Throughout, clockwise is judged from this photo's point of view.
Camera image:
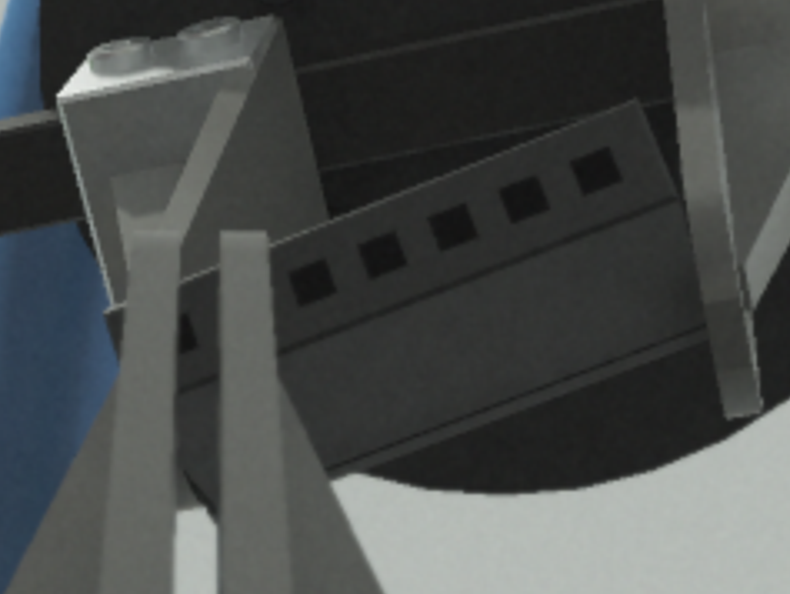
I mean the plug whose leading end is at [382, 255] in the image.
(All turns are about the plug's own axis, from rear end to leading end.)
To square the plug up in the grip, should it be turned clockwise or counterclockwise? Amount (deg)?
clockwise, 12 deg
